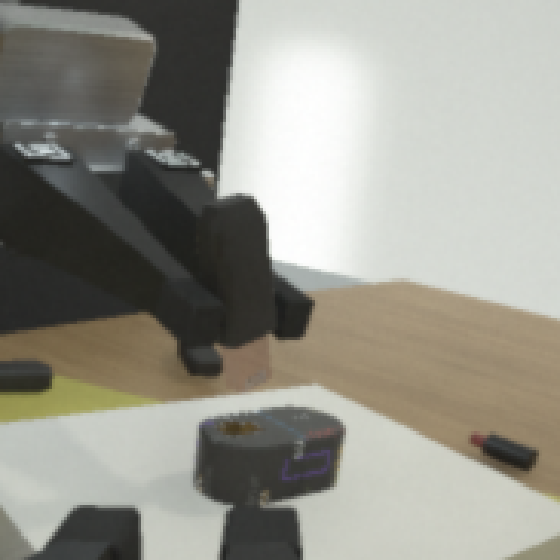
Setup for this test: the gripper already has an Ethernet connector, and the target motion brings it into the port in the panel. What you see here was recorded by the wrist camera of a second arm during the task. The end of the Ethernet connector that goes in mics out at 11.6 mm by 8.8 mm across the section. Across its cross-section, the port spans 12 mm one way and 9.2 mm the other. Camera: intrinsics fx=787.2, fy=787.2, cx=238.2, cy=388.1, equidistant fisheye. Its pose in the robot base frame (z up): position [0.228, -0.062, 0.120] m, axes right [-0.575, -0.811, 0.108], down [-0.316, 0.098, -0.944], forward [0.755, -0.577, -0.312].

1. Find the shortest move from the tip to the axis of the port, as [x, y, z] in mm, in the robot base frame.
[-2.8, 3.5, 0.0]

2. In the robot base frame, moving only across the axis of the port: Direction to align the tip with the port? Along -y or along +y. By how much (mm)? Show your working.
Move right ≈ -1.0 mm, along [-0.62, -0.79, 0.00]
Move to the far side ≈ -4.3 mm, along [0.79, -0.62, 0.00]
y: -1.0 × -0.79 + -4.3 × -0.62 = 3.5 mm
=> 3.5 mm +y

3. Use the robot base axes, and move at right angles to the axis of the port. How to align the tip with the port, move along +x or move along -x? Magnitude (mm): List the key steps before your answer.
Move right ≈ -1.0 mm, along [-0.62, -0.79, 0.00]
Move to the far side ≈ -4.3 mm, along [0.79, -0.62, 0.00]
x: -1.0 × -0.62 + -4.3 × 0.79 = -2.8 mm
=> 2.8 mm -x

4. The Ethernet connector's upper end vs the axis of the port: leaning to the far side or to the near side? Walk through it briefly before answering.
If it were straight, the Ethernet connector would be seen about 72° from end-on
It's seen about 63° from end-on
Its upper end leans 72 - 63 = 9° to the near side, so its tip points to the far side
=> near side

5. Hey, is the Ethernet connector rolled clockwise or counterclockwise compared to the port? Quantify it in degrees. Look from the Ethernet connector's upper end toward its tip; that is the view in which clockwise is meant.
Hard to tell from this view: probably between 11° clockwise and 24° counterclockwise. I'd look again from closer, or from another side.

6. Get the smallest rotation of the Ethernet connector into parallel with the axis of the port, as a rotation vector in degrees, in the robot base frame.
[15, 1, 0]

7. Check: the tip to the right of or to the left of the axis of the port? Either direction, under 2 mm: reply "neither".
neither

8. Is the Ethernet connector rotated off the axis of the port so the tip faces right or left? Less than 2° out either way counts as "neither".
right

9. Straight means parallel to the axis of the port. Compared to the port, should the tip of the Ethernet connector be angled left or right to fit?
Left.

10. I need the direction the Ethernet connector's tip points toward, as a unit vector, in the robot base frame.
[0.01, -0.26, -0.96]

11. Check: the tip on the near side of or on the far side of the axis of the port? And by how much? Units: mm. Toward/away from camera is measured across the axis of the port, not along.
Unclear from this view: somewhere between 2.0 mm to the near side and 9.0 mm to the far side. I'd look again from closer, or from another side.
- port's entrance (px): [240, 429]
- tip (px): [249, 383]
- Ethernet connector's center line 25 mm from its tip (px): [240, 300]
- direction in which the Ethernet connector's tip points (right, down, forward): [0.10, 0.88, 0.46]
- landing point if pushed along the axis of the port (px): [244, 424]
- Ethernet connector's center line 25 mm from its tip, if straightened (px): [259, 296]
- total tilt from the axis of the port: 15°
